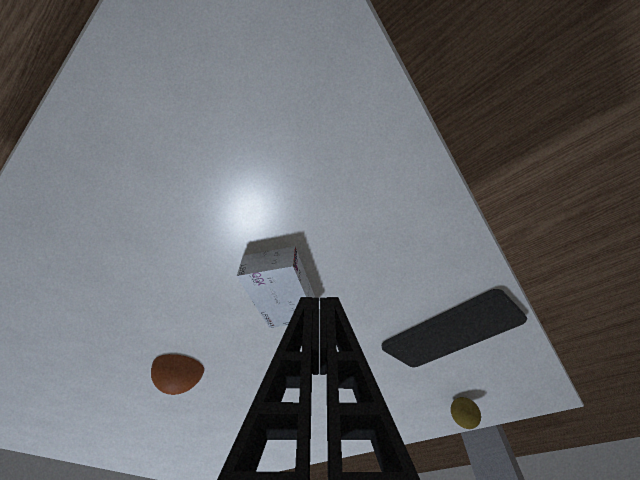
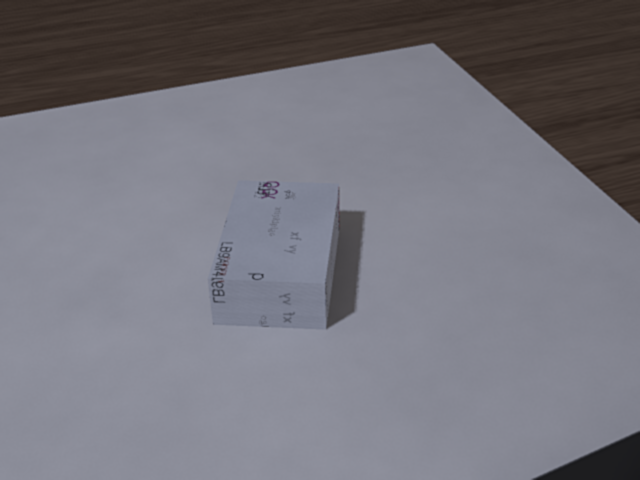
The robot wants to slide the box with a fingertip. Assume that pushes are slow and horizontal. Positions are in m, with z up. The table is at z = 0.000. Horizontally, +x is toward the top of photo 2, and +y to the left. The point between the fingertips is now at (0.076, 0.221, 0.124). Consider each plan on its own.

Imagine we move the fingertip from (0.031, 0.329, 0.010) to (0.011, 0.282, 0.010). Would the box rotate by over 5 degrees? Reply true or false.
true

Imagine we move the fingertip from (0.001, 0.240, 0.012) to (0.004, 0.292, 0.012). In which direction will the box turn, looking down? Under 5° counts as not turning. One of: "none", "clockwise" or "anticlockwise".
anticlockwise

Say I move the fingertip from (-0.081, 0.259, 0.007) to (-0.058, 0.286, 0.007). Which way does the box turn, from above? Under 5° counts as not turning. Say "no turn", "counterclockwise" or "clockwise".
clockwise

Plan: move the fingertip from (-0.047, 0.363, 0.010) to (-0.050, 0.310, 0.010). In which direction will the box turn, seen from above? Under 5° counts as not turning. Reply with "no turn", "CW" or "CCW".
CCW

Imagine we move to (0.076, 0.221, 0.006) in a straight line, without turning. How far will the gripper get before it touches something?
All the way

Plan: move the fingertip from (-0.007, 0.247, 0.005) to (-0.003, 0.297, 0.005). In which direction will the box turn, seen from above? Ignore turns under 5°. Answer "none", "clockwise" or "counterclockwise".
counterclockwise

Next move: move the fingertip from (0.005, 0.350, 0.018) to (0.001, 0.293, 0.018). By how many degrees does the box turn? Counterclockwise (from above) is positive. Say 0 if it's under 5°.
-33

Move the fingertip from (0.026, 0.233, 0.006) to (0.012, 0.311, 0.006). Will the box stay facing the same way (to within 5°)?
No.

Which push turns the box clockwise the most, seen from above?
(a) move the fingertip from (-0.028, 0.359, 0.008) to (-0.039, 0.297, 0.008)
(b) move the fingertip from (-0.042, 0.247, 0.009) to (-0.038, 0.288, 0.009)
(b)
